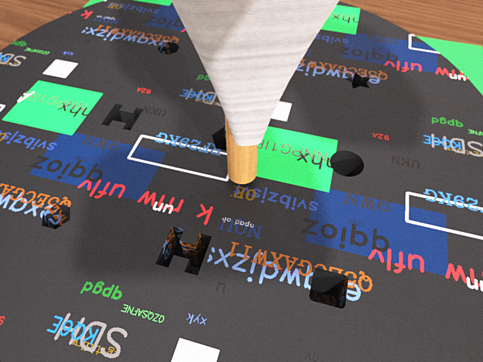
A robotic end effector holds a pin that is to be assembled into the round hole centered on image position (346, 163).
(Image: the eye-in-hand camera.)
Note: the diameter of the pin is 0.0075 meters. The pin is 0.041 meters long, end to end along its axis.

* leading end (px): [242, 173]
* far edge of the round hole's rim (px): [347, 150]
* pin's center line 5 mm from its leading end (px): [242, 160]
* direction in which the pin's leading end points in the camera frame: [0.01, 0.64, 0.77]
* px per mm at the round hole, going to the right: 3.8
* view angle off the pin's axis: 41 deg
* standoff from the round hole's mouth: 1.4 mm
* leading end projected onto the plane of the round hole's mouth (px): [242, 176]

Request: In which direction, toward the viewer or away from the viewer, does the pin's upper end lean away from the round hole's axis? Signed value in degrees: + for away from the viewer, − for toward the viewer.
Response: 3

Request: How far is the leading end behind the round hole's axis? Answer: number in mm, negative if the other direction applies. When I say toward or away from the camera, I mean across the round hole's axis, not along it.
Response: -11.0

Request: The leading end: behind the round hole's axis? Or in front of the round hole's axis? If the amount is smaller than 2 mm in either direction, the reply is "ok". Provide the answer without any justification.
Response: in front
